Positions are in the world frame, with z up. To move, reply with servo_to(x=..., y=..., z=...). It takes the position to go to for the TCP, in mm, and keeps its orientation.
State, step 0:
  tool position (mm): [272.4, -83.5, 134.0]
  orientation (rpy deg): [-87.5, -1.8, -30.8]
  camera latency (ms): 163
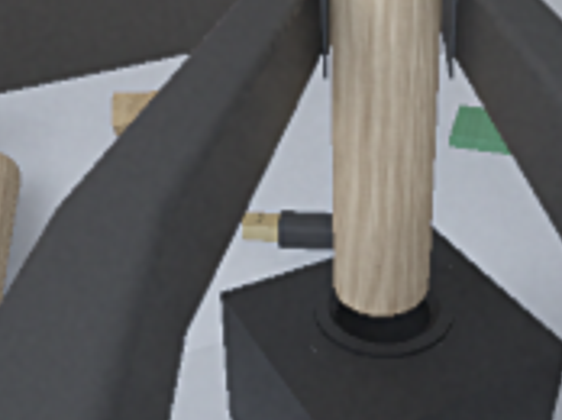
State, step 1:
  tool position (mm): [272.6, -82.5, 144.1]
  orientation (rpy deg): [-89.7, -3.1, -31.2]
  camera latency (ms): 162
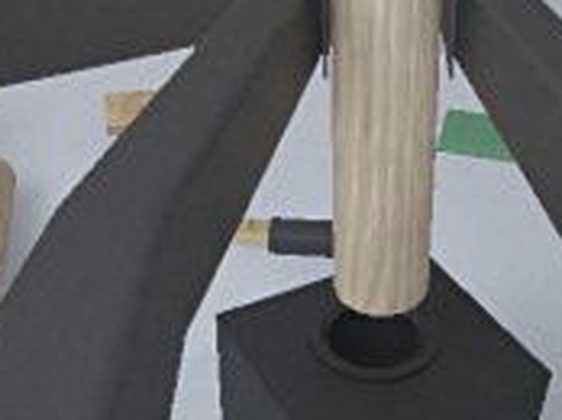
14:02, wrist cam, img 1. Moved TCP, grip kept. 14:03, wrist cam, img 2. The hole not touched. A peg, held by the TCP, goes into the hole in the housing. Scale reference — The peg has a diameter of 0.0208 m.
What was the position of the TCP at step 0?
[272.4, -83.5, 134.0]
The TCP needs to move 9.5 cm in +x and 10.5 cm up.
servo_to(x=367.6, y=-82.5, z=249.1)
